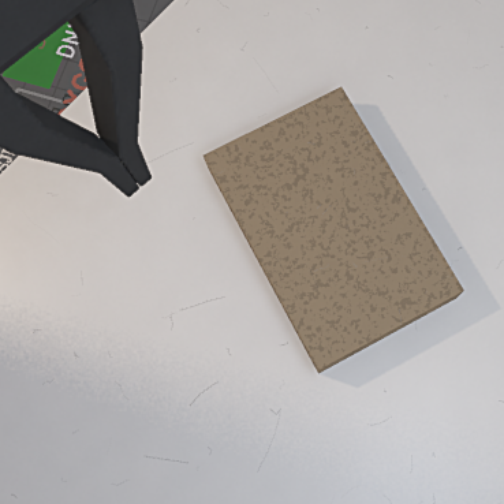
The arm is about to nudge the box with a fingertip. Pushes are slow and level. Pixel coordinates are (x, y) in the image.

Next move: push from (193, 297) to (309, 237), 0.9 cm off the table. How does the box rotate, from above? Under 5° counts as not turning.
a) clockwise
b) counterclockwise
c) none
c
